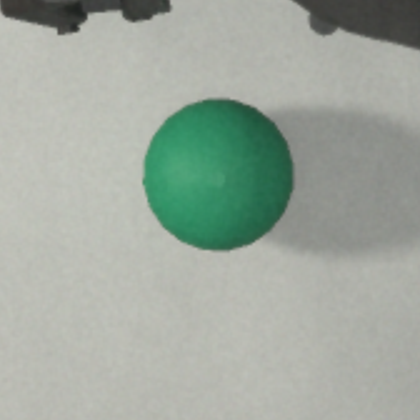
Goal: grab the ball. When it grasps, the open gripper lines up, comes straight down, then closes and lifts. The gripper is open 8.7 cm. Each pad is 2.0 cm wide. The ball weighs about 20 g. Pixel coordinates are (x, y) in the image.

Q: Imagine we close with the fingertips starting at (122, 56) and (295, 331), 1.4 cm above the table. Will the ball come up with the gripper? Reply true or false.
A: true
